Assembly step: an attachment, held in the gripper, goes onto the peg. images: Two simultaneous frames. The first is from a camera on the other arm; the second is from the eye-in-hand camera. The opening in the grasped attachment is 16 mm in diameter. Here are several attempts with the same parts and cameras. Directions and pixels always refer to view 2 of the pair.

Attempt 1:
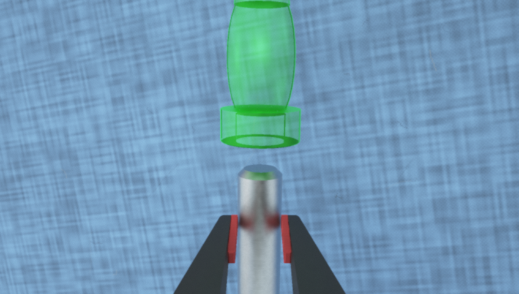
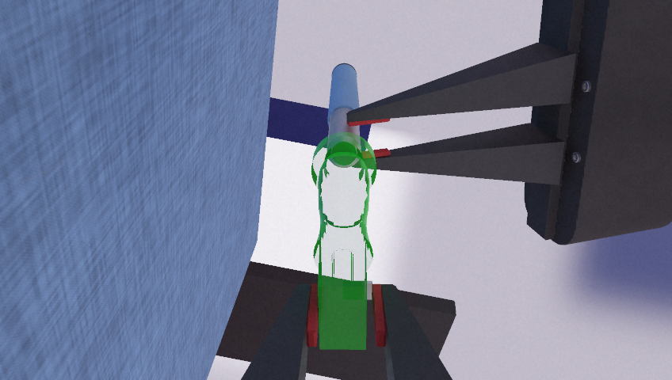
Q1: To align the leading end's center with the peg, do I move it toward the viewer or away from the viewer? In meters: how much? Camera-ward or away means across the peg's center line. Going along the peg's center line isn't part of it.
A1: 0.0001 m toward
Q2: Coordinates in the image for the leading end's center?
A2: (344,161)
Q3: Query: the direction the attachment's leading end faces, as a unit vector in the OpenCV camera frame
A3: [0.02, -0.41, 0.91]

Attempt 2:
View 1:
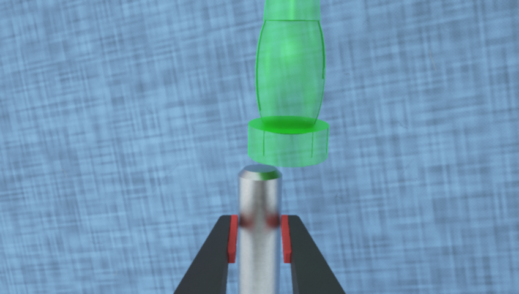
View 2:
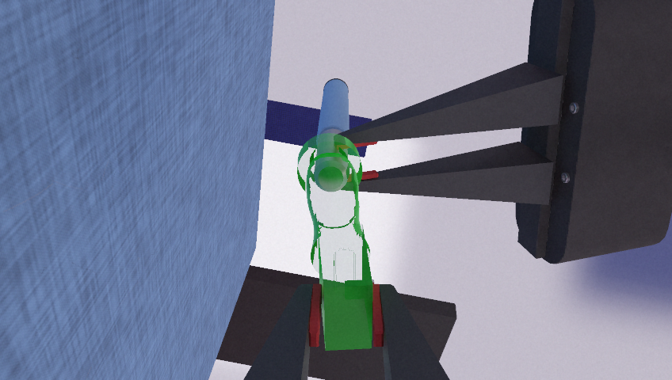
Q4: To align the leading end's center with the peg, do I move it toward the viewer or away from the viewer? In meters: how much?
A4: 0.0088 m away
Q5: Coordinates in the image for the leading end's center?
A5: (328,162)
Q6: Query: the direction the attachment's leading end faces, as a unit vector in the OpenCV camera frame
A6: [-0.06, -0.41, 0.91]

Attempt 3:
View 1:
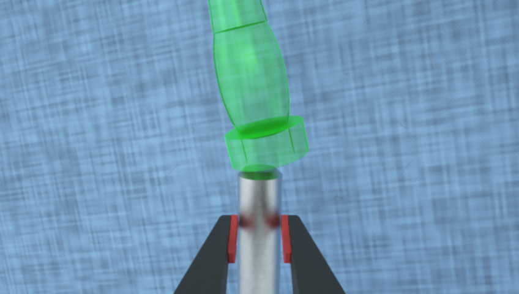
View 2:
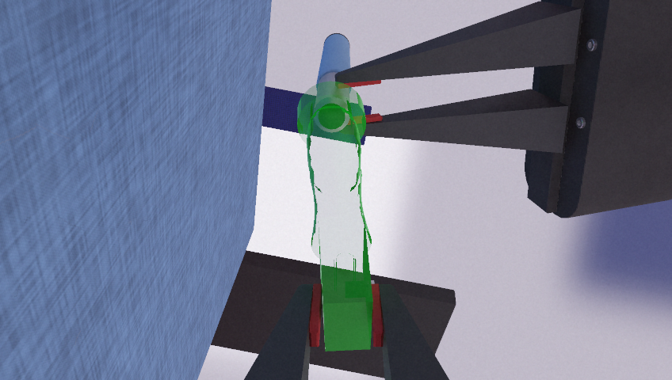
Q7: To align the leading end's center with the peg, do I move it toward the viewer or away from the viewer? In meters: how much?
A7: 0.0033 m away
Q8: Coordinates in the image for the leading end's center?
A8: (330,110)
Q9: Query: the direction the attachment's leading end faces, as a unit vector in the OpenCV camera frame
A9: [-0.05, -0.62, 0.78]

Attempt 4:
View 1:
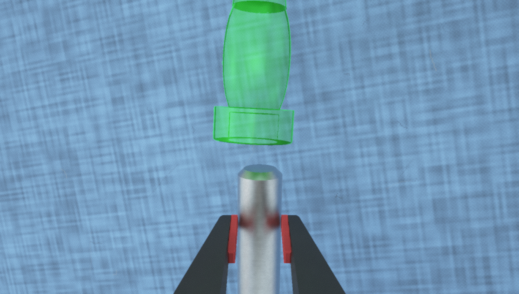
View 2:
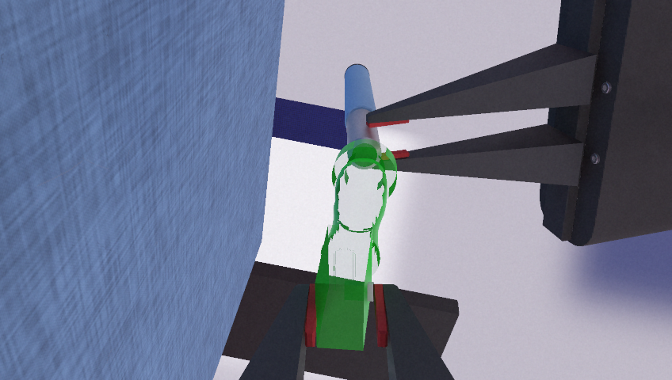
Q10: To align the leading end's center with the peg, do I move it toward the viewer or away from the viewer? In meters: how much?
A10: 0.0025 m toward
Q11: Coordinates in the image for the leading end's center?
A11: (365,168)
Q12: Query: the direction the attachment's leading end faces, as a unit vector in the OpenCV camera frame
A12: [0.11, -0.38, 0.92]
